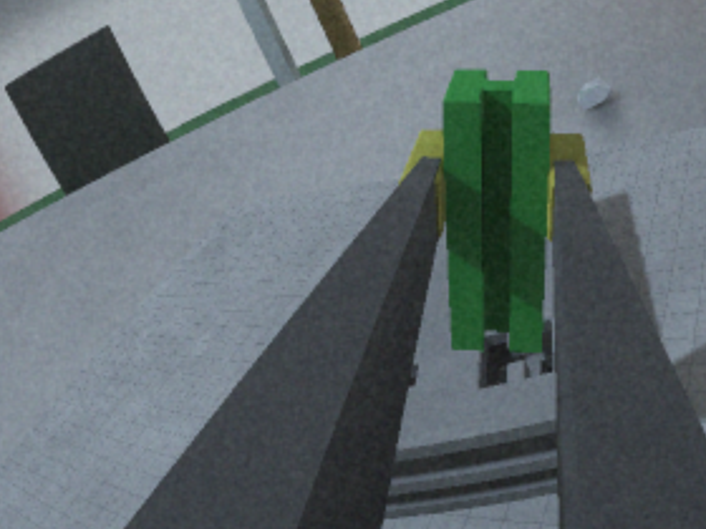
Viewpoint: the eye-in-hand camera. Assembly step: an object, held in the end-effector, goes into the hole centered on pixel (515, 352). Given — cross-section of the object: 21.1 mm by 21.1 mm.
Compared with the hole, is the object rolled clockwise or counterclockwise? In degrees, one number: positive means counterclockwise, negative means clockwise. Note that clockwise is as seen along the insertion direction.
0.0

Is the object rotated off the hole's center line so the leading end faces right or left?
left

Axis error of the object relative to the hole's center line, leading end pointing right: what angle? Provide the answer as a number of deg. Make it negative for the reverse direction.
-21.2

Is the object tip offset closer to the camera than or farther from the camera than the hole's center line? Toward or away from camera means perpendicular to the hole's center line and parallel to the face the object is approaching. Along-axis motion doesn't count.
closer

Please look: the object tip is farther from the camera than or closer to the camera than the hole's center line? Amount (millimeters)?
17 mm closer
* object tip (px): x=498, y=325
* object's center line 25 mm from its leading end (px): x=498, y=239
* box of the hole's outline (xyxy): [478, 317, 552, 387]

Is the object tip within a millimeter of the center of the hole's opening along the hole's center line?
no
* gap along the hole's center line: 25 mm
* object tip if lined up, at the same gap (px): x=482, y=289
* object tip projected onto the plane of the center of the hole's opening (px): x=533, y=389
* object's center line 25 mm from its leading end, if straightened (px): x=459, y=249
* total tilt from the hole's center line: 21.4°
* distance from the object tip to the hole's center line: 17 mm
